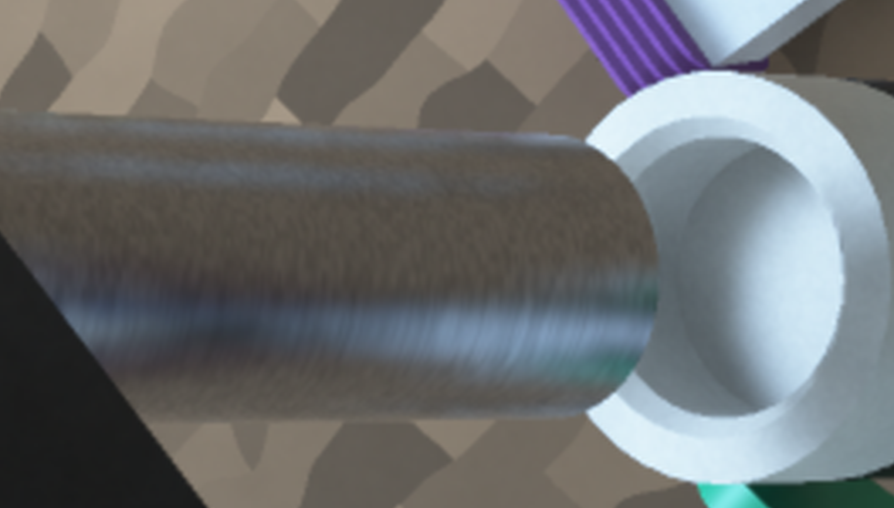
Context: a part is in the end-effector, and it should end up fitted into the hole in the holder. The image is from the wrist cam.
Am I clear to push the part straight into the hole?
Yes. It's lined up and straight, so slide it straight in.

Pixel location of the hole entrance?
(698,276)

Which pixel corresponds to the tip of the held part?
(543,276)

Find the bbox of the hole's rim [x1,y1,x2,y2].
[588, 136, 826, 418]

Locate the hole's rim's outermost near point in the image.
(826,278)

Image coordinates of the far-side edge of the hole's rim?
(588,275)

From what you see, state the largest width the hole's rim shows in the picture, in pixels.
282 px

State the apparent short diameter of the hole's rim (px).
237 px

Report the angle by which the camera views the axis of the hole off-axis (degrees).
43°

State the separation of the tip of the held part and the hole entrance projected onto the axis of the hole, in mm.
19 mm

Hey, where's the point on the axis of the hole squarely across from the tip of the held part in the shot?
(544,275)

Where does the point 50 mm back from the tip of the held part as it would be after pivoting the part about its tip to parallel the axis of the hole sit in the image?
(96,271)

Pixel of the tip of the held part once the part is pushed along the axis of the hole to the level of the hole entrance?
(697,278)
